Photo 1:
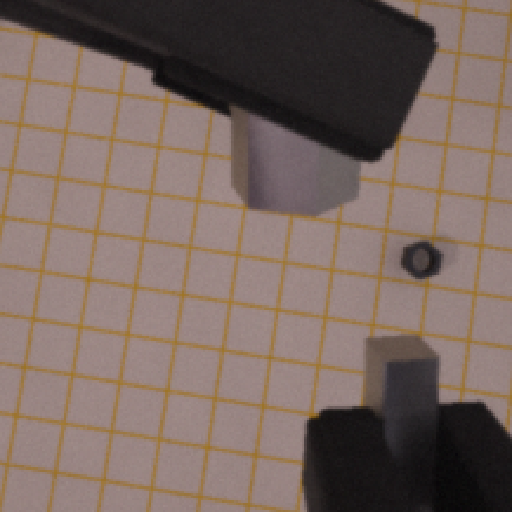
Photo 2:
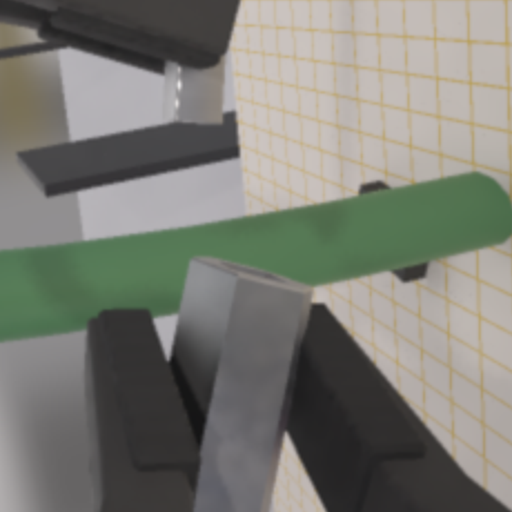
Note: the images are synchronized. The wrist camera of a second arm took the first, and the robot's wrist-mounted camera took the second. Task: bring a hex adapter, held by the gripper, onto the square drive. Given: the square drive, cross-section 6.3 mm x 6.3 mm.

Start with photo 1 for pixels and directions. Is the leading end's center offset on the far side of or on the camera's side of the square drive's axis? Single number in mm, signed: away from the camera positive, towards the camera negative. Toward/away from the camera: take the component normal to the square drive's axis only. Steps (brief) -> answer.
Photo 1: leading end at (292, 193), square drive at (401, 347)
Photo 2: leading end at (252, 271), square drive at (191, 121)
Let g be the gap along the axis, d the offset away from photo 1's camera, and s the offset to the right in photo 1
s ≈ -12.0 mm
In photo 1 it looks 15.6 mm out along the axis: 0.92 g + 0.4 d + 0.03 s = 15.6
In photo 2 it looks 7.8 mm across the axis (right is positive): 0.81 d - 0.59 s = 7.8
Solving: g = 17.0 mm, d = 0.9 mm
Final answer: +0.9

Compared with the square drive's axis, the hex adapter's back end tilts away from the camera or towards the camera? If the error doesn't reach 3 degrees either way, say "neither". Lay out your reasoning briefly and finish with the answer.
If it were straight, the hex adapter would be seen about 78° from end-on
It's seen about 69° from end-on
Its back end leans 78 - 69 = 9° towards the camera, so its leading end points away from the camera
Final answer: towards

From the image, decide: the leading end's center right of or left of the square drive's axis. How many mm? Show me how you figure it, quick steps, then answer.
Leading end at (292, 193), square drive at (401, 347)
Gap along the axis ≈ 17.0 mm
Pushed straight on, it lands at (293, 337)
Its miss has a component of 108.5 px left
Scale that way ≈ 9.06 px/mm
Offset = 108.5 / 9.06 = 12.0 mm
Final answer: left, 12.0 mm

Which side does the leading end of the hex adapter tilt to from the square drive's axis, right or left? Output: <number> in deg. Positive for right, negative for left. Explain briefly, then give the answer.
Leading end at (292, 193)
10 mm back along its center line: (295, 106)
If it were straight, that would be at (292, 104)
The difference has a component of 3.7 px right
At about 9.36 px/mm, that's 3.7 / 9.36 = 0.4 mm
Its back end leans asin(0.4 / 10) = 2° that way, so its leading end points left
Final answer: -2

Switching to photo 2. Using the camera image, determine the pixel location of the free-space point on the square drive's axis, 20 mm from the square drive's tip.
(182, 274)

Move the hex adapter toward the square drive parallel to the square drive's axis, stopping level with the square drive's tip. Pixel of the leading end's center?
(260, 123)
